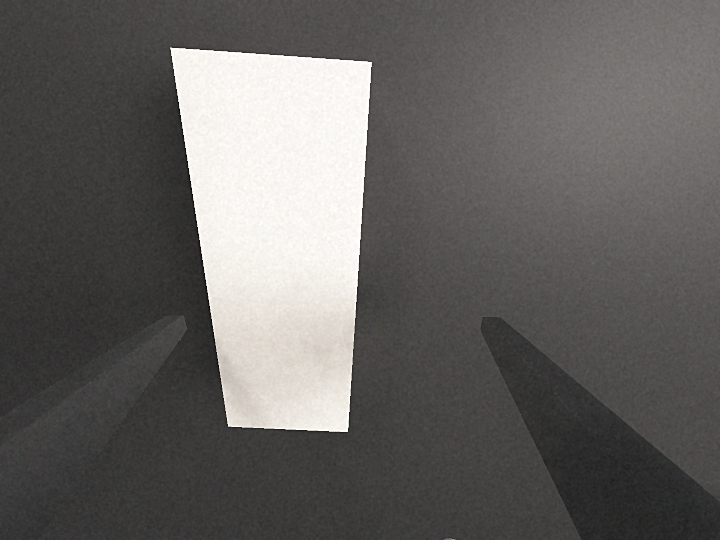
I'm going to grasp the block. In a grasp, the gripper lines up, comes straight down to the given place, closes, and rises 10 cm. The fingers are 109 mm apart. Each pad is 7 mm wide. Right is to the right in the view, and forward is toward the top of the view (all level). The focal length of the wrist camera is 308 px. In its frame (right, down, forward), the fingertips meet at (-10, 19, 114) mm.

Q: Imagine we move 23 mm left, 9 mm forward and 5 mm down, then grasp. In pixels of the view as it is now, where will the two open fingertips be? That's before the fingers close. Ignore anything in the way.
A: (125, 293) and (418, 294)

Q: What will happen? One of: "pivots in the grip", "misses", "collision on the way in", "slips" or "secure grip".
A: misses

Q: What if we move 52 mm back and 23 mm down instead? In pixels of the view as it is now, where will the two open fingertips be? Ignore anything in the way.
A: (232, 383) and (448, 384)

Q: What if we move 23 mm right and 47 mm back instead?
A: (263, 415) and (518, 416)

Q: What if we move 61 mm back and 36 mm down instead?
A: (244, 379) and (440, 380)
